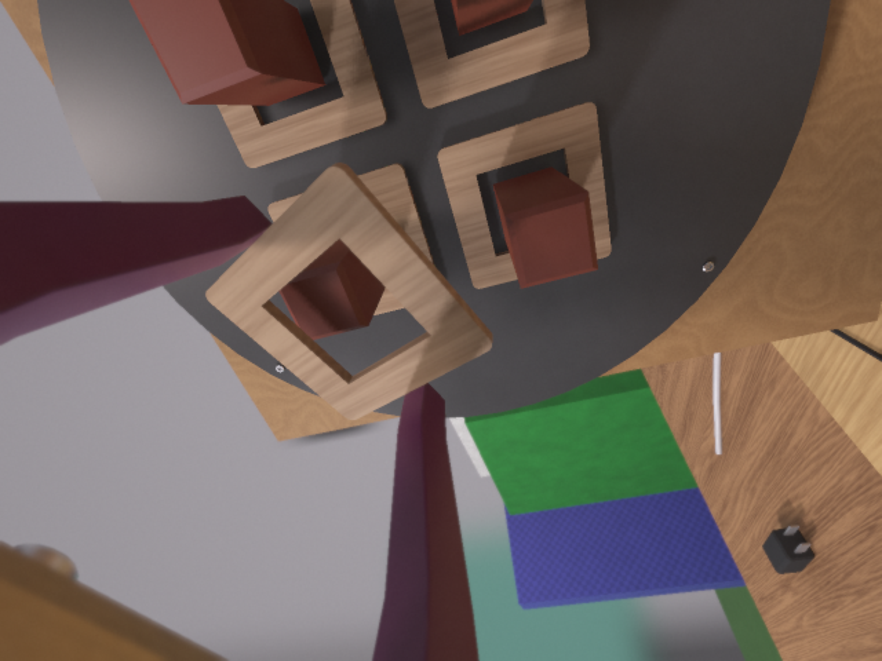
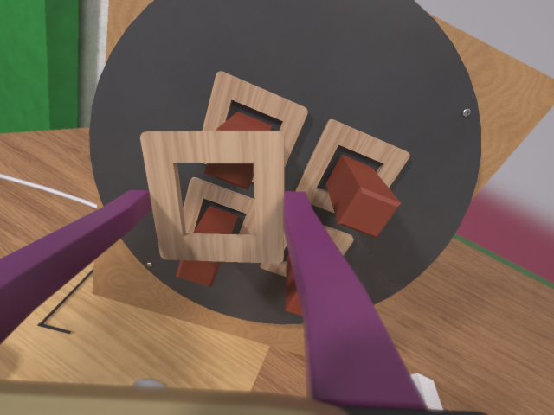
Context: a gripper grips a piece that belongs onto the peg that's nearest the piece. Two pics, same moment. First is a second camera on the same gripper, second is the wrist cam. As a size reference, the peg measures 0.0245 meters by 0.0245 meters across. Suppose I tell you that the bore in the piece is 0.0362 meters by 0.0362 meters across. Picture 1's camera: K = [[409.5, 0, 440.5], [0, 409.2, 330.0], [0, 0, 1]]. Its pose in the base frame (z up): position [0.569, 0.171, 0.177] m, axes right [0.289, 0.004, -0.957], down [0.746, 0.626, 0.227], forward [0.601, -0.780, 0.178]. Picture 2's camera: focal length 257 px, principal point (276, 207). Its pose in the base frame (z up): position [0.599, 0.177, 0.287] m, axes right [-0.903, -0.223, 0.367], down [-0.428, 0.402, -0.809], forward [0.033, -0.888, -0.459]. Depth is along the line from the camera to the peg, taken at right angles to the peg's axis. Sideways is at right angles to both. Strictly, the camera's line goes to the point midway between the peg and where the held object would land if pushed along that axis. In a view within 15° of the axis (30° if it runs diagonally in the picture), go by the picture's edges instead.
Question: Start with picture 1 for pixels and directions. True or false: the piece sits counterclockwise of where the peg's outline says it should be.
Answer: True.
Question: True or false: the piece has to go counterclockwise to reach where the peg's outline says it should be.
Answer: False.
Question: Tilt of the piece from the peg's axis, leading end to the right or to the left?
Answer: right
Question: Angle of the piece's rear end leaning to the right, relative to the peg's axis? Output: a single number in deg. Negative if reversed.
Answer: -7
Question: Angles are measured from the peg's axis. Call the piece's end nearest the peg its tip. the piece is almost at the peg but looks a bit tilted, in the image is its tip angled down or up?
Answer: its tip is angled up.
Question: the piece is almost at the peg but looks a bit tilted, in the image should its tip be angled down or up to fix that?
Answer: its tip should be angled down.
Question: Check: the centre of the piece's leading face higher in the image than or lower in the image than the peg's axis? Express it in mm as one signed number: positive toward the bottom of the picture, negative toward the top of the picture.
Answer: -4.6
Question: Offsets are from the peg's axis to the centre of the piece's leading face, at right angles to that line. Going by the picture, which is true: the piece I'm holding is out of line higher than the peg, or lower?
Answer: higher
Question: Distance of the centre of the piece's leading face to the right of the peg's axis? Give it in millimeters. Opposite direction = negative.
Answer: 13.9
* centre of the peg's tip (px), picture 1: (320, 306)
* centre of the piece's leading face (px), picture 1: (349, 312)
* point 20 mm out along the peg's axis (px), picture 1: (298, 335)
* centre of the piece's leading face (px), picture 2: (218, 199)
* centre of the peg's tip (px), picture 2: (232, 162)
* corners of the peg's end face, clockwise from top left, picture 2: (218, 135), (258, 151), (245, 187), (207, 173)
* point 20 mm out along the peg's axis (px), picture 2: (222, 177)
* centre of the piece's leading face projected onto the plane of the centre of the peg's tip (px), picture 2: (225, 187)
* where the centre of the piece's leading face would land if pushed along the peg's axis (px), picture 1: (359, 294)
